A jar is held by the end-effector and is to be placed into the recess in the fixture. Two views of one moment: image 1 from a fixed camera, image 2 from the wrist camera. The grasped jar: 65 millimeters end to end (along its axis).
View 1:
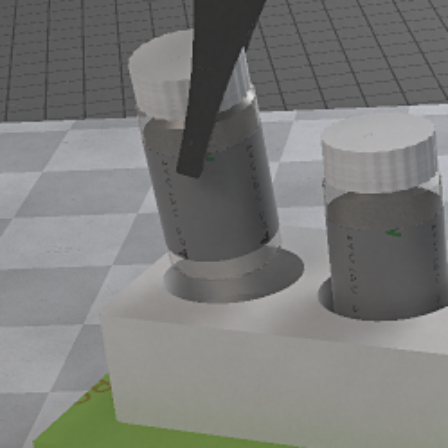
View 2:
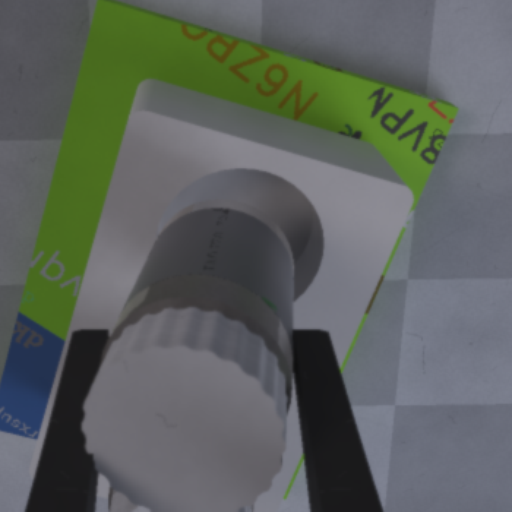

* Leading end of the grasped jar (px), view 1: [226, 253]
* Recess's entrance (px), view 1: [233, 273]
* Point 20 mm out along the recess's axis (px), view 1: [225, 211]
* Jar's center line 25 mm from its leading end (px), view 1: [211, 179]
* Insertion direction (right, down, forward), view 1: [0.07, 0.87, 0.48]
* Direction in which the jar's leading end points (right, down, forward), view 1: [0.11, 0.79, 0.60]
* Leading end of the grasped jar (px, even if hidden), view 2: [223, 262]
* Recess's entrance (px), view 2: [239, 247]
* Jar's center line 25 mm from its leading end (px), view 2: [211, 312]
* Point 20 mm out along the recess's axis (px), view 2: [245, 286]
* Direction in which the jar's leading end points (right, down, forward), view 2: [0.15, -0.30, 0.94]
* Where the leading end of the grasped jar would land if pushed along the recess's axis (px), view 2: [221, 246]
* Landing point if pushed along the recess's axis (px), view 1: [230, 279]

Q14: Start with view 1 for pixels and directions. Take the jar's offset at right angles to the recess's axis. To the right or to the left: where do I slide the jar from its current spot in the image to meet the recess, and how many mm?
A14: To the right, 1 mm

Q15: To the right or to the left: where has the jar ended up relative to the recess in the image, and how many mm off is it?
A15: To the left, 1 mm

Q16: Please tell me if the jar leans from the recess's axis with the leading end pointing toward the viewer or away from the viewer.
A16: Away

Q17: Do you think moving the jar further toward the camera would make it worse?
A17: Yes
